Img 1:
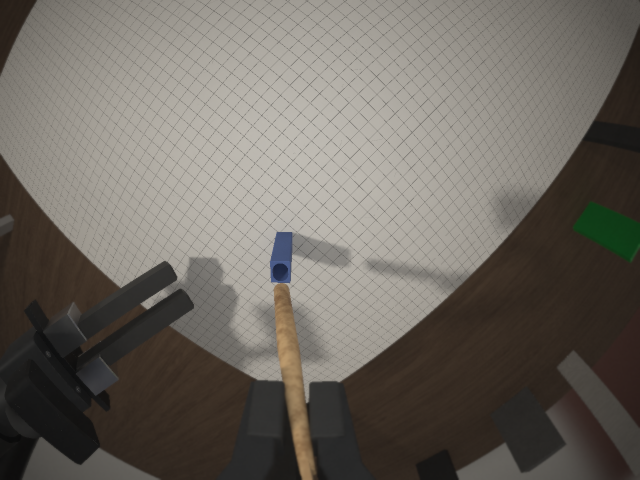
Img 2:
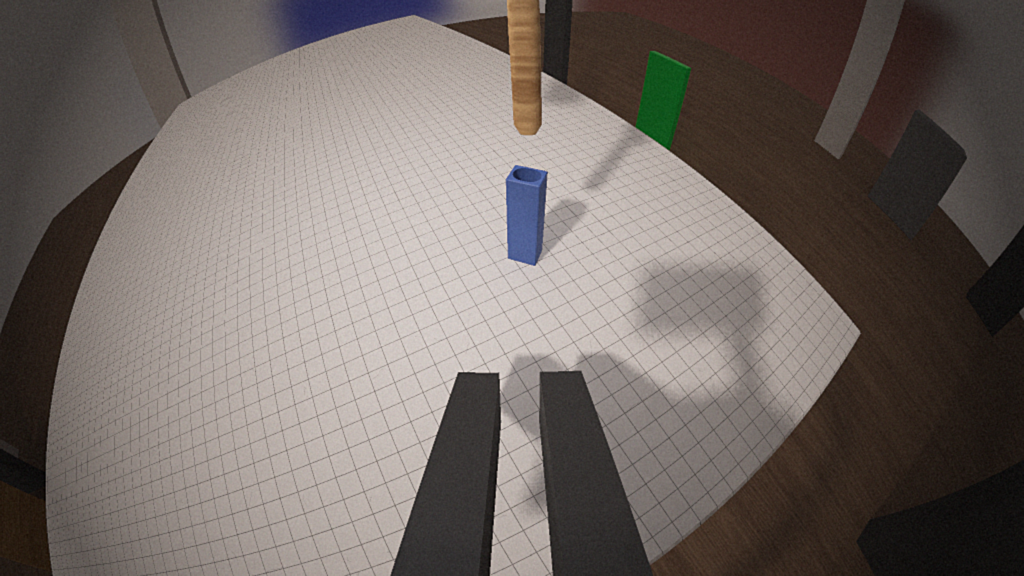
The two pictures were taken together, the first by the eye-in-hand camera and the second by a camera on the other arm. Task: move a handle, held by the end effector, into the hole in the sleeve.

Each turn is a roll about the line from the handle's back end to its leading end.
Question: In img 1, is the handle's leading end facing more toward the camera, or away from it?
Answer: away

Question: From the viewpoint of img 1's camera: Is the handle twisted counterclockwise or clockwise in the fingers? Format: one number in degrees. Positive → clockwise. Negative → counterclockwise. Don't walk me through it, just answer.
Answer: -7

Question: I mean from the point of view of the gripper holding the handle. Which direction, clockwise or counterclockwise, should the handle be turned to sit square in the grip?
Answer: clockwise
